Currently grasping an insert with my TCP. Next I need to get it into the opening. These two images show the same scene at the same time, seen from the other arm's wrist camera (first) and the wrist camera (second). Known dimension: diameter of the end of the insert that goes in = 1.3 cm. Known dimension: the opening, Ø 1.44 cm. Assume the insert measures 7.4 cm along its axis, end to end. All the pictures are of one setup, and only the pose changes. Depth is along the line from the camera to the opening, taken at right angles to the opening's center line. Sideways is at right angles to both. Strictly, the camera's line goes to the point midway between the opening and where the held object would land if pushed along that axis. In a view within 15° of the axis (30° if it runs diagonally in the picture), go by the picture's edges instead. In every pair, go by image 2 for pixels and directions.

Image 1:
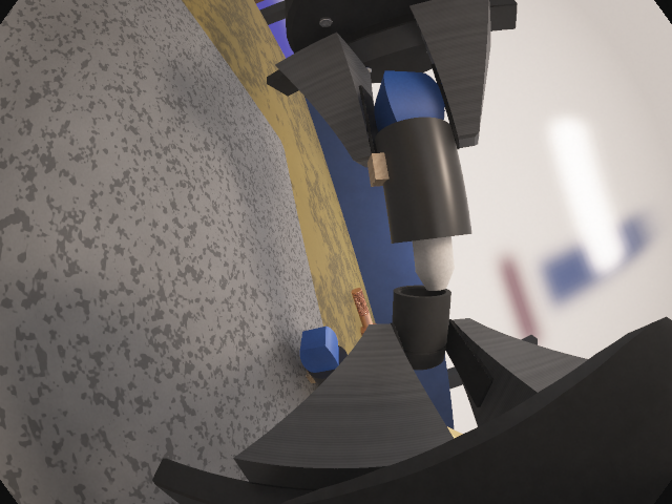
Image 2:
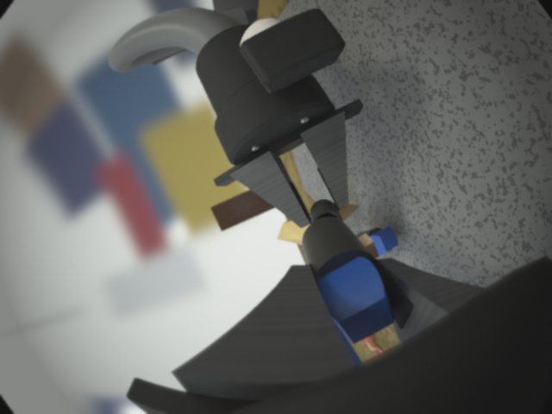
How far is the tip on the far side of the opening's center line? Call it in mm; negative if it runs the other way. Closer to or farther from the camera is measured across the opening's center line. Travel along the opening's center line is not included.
+0.8

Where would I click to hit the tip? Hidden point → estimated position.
(320,228)

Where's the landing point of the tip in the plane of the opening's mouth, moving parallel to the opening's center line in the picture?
(320,228)

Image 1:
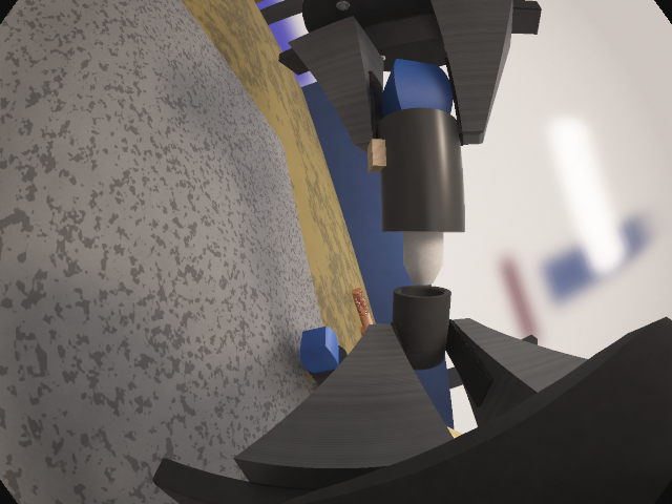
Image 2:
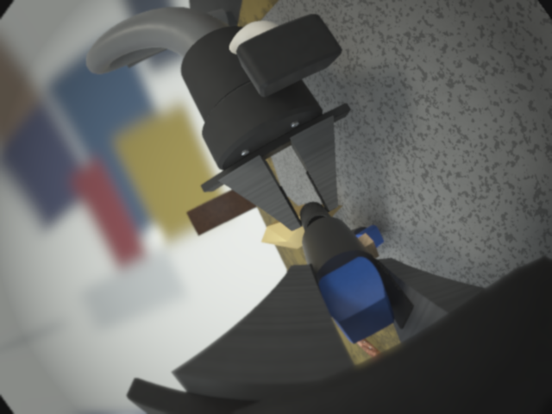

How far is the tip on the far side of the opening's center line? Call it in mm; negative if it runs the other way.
0.0

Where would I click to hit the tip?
(320,228)

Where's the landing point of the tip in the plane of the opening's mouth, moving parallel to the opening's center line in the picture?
(319,226)

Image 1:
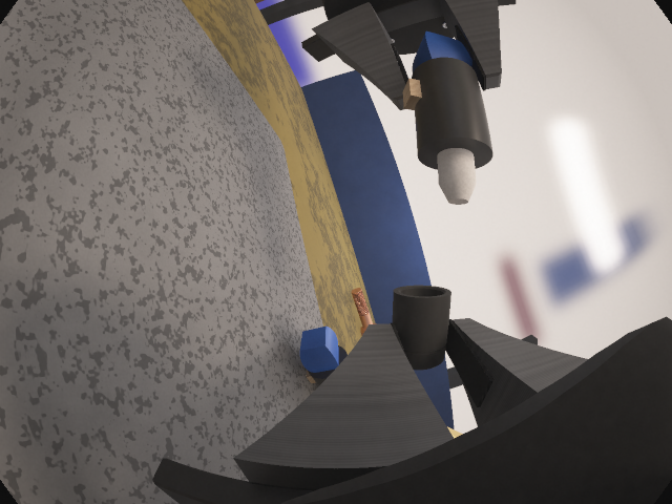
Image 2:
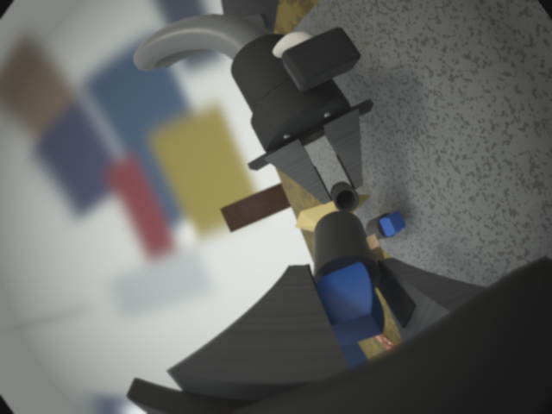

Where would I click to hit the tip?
(335,218)

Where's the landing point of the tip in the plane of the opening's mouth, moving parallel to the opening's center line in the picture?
(330,205)

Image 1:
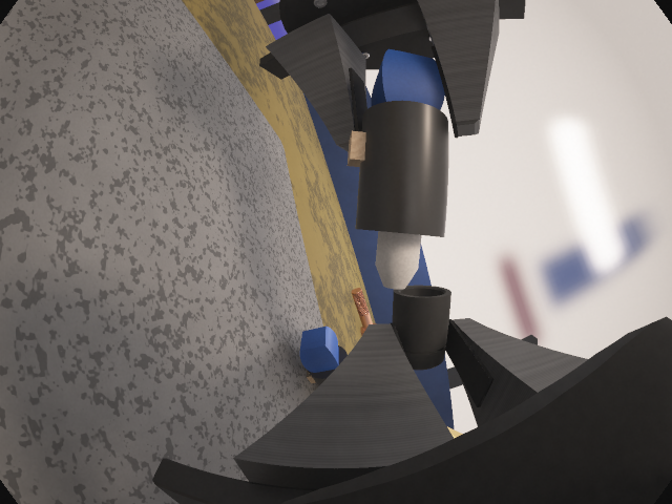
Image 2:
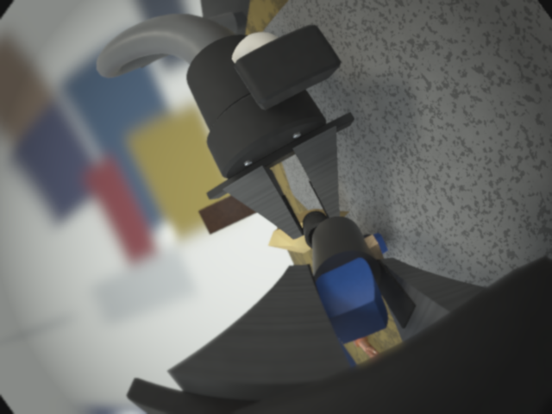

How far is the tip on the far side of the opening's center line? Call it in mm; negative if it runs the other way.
-3.1

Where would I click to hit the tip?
(333,227)

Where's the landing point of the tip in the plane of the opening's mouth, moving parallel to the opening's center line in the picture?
(332,226)

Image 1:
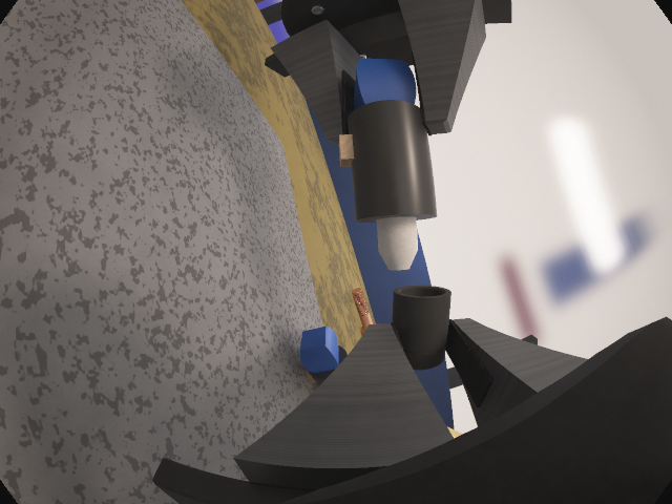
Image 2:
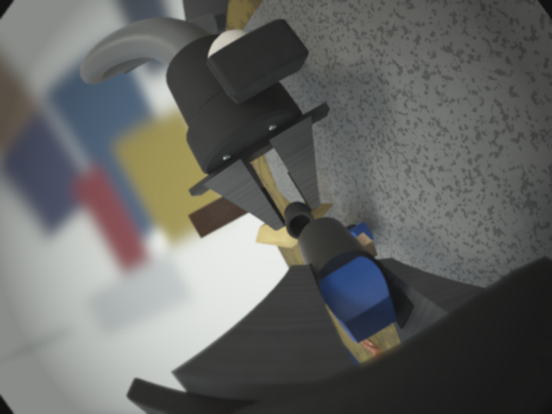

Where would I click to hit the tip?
(315,228)

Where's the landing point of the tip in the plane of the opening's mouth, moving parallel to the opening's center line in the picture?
(313,224)

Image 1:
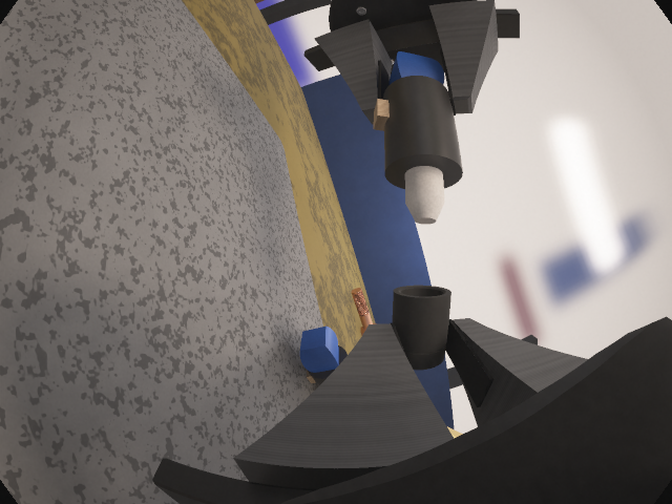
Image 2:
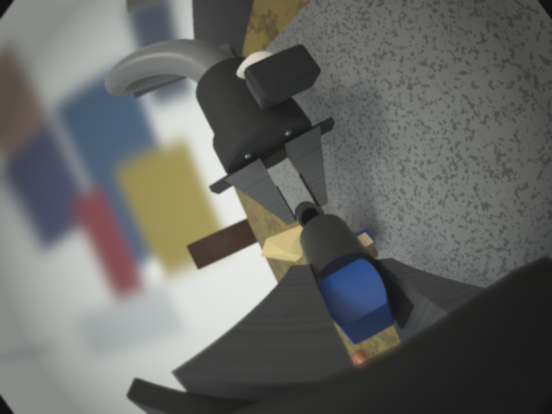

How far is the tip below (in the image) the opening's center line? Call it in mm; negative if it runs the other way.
+0.1

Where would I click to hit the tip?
(317,224)

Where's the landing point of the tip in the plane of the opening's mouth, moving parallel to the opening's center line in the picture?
(310,217)
